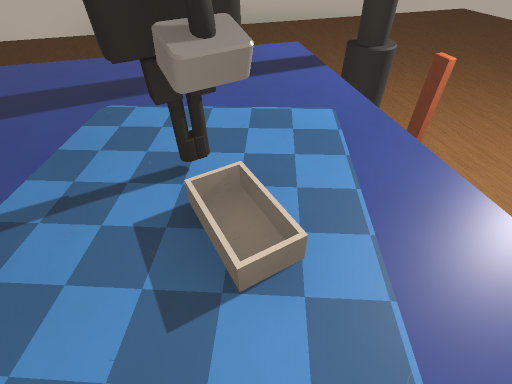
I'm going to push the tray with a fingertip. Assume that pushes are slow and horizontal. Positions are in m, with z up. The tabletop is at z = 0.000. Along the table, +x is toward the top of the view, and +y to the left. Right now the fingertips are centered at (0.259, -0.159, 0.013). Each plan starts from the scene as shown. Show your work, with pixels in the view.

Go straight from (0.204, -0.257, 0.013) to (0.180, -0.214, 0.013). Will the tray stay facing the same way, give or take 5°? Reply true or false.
Center of mass: (240, 219)
Path: (303, 190) to (251, 212)
Looking along the push, its line passes 0.001 m left of the center of mass.
That leaves almost no lever to turn it.
Answer: true

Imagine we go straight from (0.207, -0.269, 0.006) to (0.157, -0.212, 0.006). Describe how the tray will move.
Center of mass: (240, 219)
Path: (315, 194) to (247, 242)
Looking along the push, its line passes 0.018 m left of the center of mass.
Pushing on the left turns it clockwise.
Answer: It slides, and turns clockwise by about 45° (seen from above).

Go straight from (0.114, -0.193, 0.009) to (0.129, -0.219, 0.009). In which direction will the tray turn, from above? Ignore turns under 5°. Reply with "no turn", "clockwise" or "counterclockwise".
Center of mass: (240, 219)
Path: (214, 297) to (258, 274)
Looking along the push, its line passes 0.047 m right of the center of mass.
Pushing on the right turns it counterclockwise.
Answer: counterclockwise
